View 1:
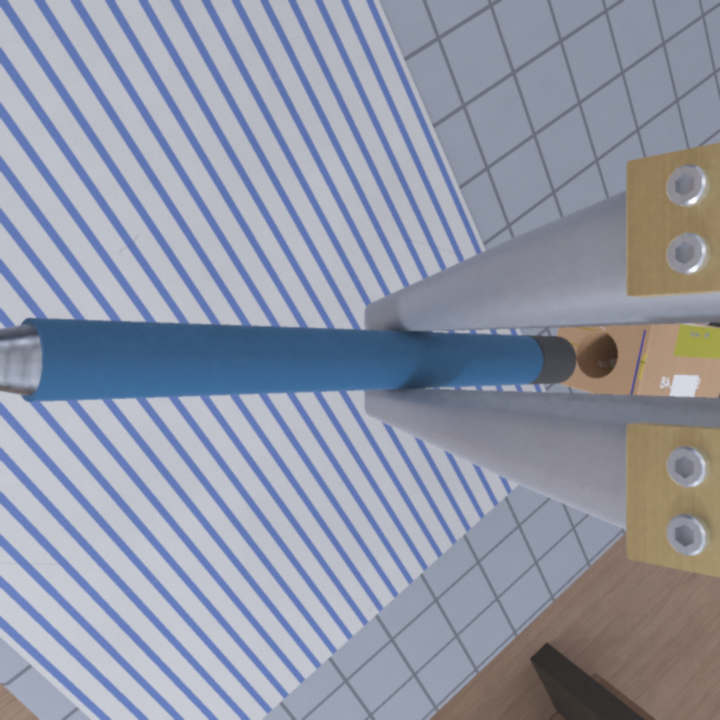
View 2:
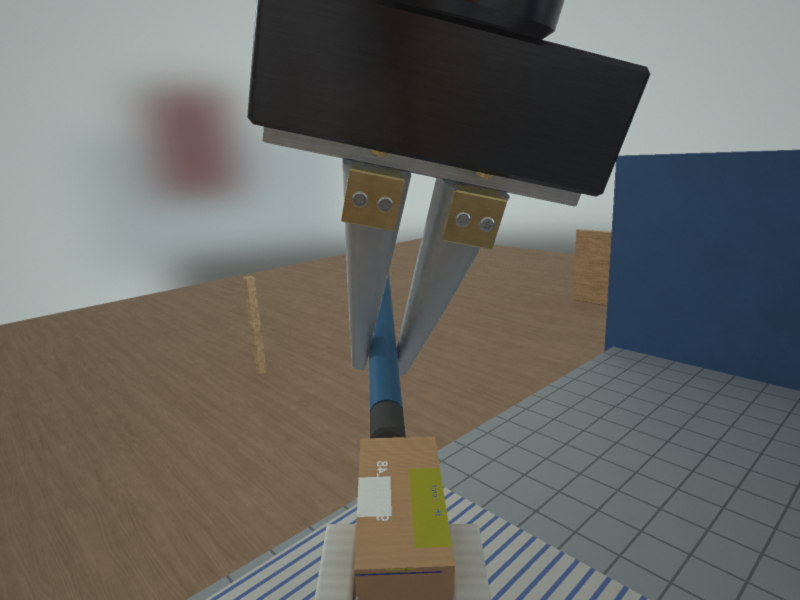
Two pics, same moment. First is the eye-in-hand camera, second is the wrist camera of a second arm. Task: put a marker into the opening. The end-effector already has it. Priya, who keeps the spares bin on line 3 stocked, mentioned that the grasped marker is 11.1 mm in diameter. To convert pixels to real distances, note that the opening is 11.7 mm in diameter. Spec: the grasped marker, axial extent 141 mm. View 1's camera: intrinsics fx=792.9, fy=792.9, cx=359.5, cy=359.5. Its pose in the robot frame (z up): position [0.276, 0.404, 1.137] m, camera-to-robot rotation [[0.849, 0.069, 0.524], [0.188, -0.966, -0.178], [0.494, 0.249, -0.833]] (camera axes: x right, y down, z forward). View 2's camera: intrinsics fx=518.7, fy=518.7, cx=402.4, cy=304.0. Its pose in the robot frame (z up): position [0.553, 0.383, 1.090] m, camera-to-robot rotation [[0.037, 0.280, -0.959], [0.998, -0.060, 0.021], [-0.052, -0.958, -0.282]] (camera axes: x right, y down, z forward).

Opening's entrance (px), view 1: (596, 354)
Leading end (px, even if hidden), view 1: (558, 359)
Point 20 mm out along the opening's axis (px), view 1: (546, 351)
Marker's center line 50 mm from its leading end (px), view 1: (409, 359)
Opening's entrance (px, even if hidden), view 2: (395, 473)
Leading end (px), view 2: (388, 442)
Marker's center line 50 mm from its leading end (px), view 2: (383, 353)
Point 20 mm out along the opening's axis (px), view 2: (393, 428)
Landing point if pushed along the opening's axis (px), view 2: (389, 475)
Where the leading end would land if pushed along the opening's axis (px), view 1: (592, 361)
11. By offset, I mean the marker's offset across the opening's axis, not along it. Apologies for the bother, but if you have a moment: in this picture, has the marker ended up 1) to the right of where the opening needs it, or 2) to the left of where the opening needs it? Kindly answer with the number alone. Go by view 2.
2
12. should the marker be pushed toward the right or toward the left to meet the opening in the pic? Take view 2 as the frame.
toward the right
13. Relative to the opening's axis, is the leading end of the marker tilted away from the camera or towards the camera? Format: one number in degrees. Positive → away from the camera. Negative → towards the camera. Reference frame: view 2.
3
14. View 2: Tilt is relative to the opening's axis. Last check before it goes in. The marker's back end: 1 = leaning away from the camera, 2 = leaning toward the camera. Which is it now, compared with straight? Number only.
2
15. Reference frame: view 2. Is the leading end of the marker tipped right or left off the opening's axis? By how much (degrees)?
Right, 1 degree
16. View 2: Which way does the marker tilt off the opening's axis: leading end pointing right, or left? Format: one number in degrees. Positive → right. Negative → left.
1
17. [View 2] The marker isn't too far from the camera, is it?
Yes, it is.
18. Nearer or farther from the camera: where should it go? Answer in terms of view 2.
nearer
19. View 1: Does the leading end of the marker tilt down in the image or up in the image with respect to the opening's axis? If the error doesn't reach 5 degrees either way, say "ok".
ok
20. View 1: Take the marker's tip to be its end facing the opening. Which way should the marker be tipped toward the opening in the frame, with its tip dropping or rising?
dropping
